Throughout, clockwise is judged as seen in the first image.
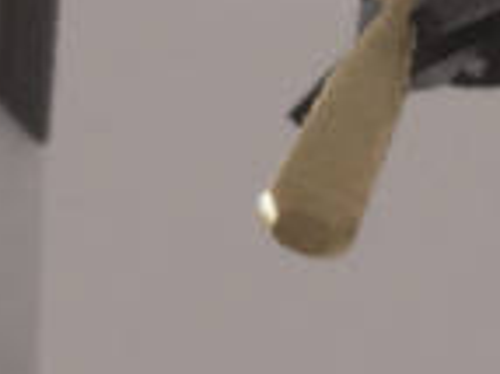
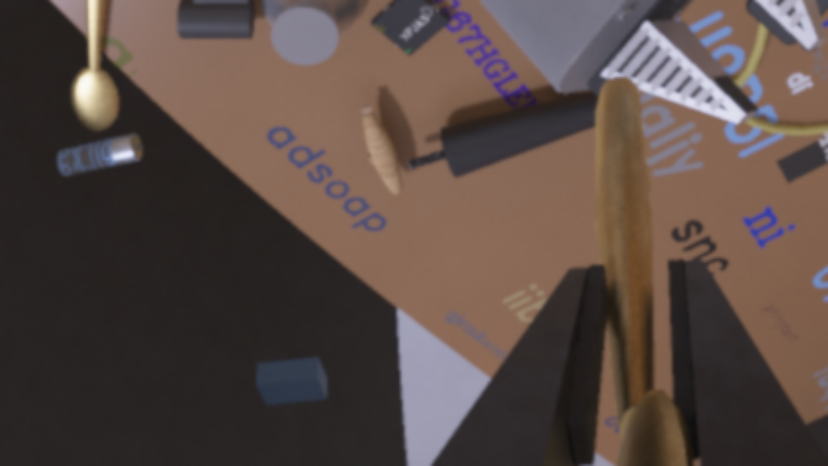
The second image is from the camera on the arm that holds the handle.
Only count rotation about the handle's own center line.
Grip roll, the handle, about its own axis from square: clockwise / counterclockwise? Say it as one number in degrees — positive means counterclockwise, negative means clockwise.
19.7
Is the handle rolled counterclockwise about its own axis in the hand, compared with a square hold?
yes
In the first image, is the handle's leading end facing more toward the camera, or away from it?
toward
